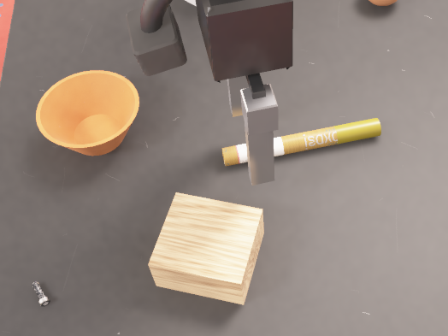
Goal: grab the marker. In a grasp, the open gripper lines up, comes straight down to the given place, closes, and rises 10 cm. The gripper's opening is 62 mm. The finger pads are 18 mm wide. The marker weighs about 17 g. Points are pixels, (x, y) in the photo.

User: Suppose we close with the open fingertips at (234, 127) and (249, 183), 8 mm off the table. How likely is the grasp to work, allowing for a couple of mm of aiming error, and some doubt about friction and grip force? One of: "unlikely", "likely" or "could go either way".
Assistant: could go either way
